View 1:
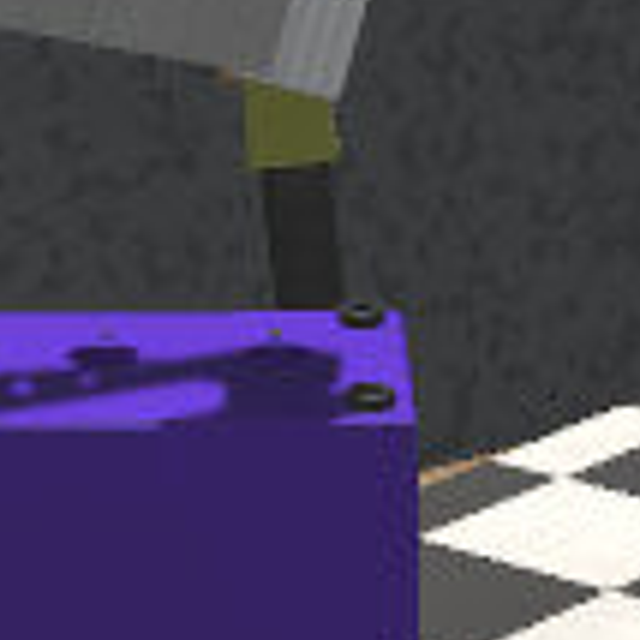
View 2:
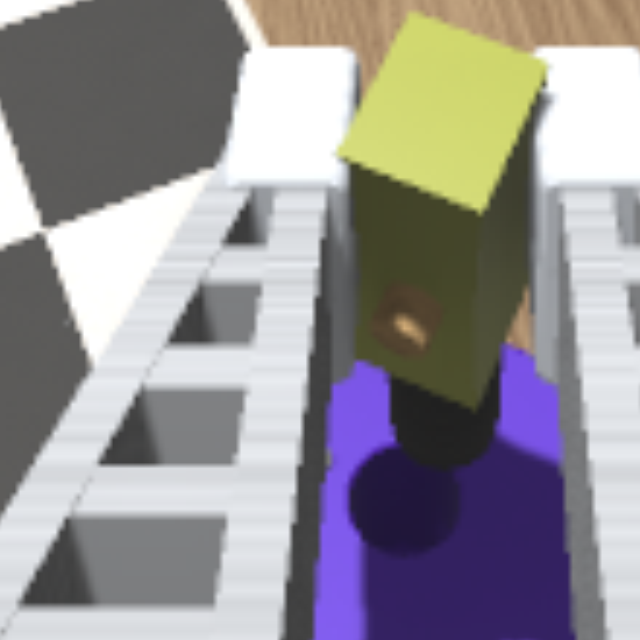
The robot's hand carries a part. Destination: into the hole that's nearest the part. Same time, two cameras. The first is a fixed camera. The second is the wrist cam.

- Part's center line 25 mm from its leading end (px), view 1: [287, 111]

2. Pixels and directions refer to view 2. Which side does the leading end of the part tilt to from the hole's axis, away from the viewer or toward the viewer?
Away

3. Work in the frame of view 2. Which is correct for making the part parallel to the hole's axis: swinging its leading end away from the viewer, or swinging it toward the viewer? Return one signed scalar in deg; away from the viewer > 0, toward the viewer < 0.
-5.7
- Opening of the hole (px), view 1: [276, 352]
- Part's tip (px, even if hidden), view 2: [444, 417]
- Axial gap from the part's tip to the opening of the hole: 7.1 mm
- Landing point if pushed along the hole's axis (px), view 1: [311, 355]

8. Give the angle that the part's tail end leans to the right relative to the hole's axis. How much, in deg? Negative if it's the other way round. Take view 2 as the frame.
-1.2
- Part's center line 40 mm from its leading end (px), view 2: [444, 178]
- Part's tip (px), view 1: [310, 301]
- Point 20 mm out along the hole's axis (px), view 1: [274, 199]
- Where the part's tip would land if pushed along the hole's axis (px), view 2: [442, 458]
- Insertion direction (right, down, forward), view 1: [0.02, 1.00, 0.06]

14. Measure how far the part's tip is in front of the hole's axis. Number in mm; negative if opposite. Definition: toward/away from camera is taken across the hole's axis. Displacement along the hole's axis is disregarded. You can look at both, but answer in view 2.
-3.5

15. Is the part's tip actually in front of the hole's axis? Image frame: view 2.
No
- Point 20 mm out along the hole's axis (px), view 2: [407, 375]
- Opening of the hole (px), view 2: [404, 497]

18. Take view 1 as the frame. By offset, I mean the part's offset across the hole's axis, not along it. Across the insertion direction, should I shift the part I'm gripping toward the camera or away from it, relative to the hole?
I should shift it away from the camera.

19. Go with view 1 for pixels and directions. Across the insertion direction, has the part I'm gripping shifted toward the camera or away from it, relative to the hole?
It has shifted toward the camera.
